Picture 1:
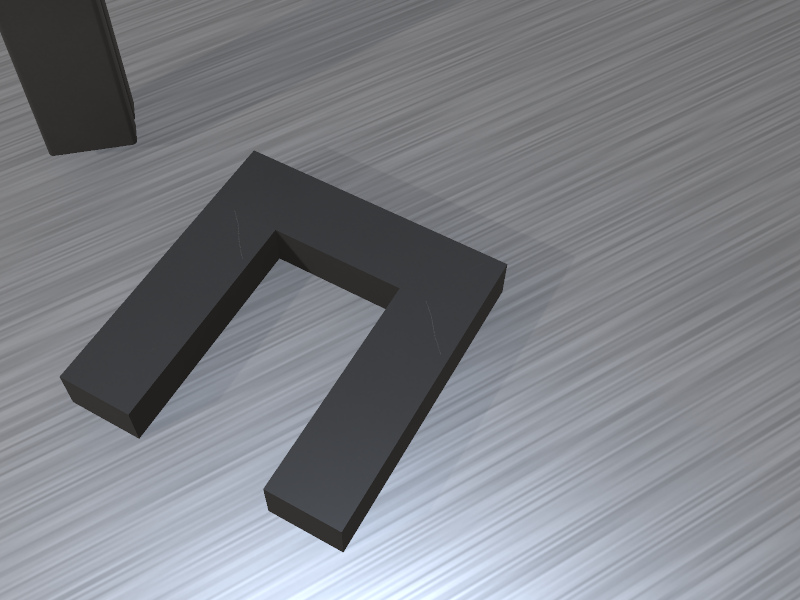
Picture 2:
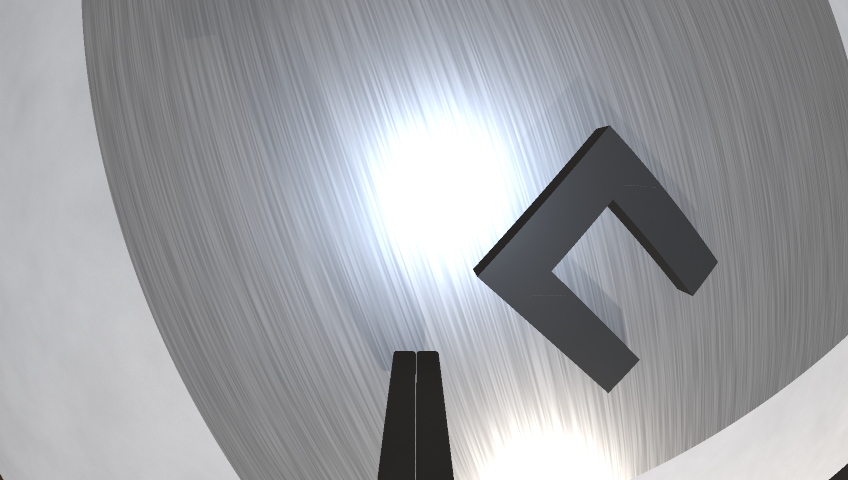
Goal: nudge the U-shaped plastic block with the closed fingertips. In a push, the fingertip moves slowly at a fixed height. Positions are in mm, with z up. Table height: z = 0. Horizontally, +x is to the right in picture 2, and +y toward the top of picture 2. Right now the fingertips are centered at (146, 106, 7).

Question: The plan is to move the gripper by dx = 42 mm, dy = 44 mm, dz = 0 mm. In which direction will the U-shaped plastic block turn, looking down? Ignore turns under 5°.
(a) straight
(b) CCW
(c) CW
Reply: c
